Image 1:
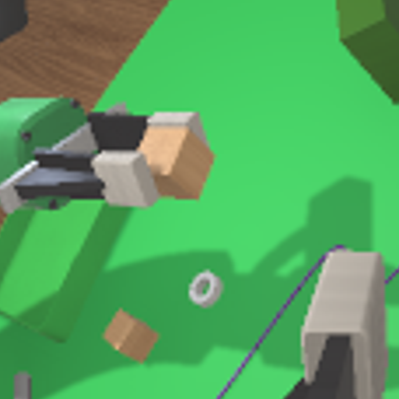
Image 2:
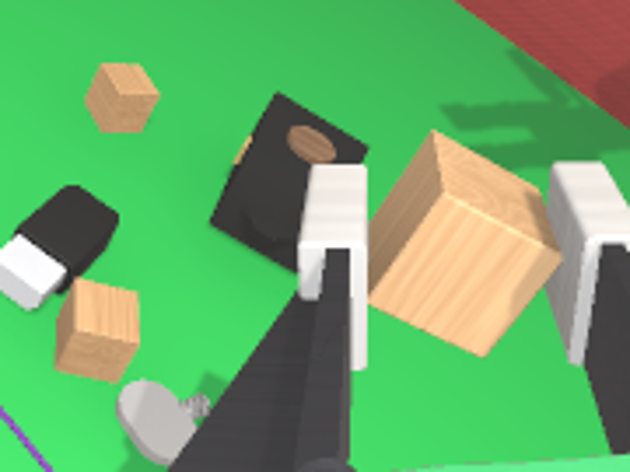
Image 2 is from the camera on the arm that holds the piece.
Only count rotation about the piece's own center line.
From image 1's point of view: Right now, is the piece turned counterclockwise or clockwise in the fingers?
Counterclockwise
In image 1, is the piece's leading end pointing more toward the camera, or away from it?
Toward
